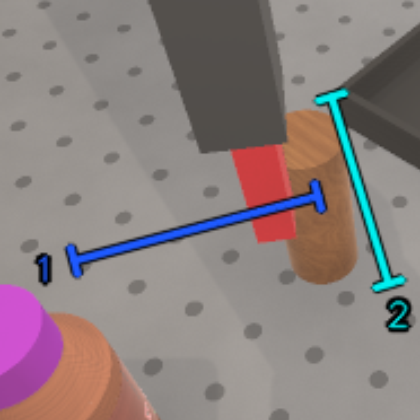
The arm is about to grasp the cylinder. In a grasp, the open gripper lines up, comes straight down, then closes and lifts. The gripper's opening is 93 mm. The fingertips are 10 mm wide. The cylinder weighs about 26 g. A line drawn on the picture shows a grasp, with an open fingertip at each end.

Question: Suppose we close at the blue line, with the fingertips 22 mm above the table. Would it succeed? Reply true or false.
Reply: false
